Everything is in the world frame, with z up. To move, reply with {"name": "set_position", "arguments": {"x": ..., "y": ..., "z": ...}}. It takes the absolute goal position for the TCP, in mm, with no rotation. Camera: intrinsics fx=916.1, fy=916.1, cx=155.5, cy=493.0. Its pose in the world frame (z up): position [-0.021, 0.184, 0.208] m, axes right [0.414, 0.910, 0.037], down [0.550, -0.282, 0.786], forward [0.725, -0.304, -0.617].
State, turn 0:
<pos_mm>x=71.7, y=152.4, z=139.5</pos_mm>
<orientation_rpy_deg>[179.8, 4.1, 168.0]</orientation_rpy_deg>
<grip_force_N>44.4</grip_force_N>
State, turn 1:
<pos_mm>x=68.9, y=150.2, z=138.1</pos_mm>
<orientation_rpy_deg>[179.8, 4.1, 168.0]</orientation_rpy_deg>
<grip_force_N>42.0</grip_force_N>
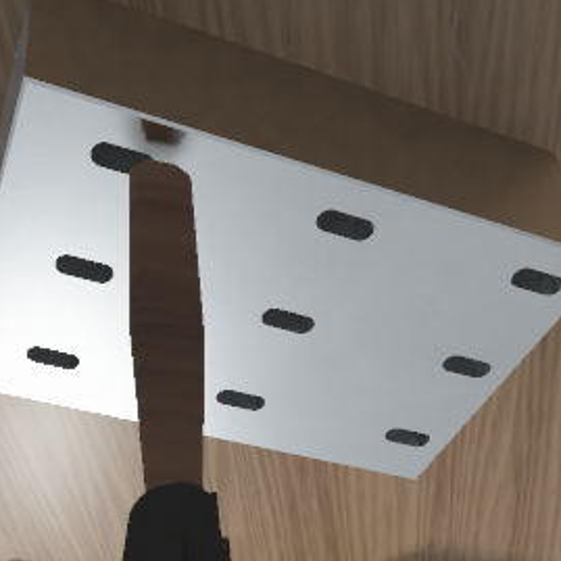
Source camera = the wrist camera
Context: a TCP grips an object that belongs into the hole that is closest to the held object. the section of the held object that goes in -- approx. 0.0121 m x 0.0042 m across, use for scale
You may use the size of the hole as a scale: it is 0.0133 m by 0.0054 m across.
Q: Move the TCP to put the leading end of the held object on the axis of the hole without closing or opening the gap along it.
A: {"name": "set_position", "arguments": {"x": 65.9, "y": 143.7, "z": 138.1}}
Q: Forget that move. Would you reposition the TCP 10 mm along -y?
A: {"name": "set_position", "arguments": {"x": 68.9, "y": 140.2, "z": 138.1}}
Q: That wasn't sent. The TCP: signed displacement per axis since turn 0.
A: x=-2.8, y=-2.2, z=-1.4
